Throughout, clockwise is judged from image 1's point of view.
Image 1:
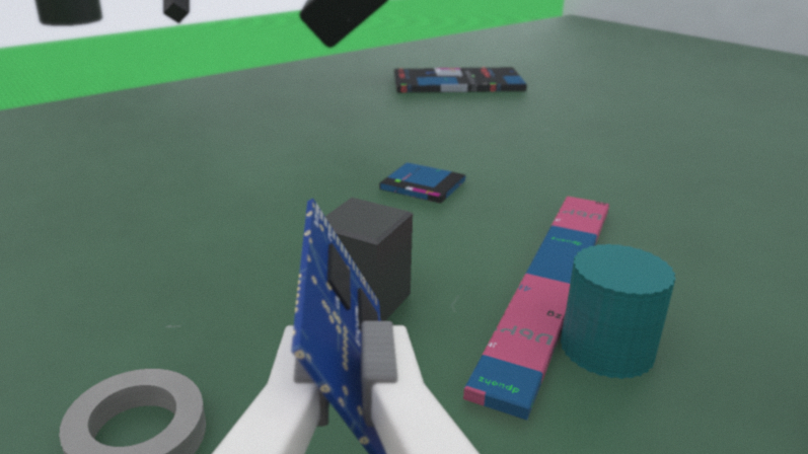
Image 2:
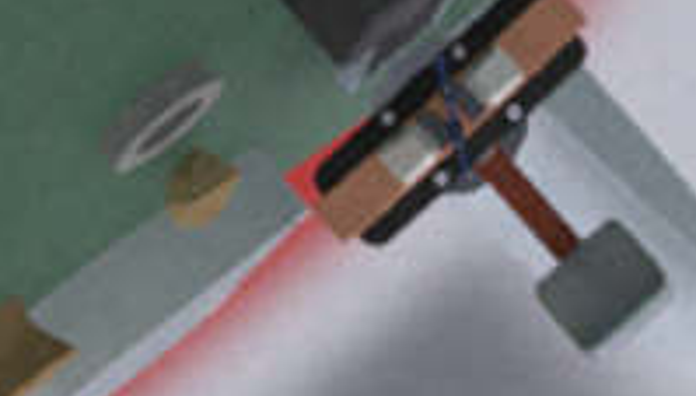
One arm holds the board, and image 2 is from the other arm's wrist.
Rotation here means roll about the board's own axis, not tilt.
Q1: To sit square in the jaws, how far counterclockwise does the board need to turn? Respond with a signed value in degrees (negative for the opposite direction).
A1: -28

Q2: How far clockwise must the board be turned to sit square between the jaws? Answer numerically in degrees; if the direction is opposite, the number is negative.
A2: 28
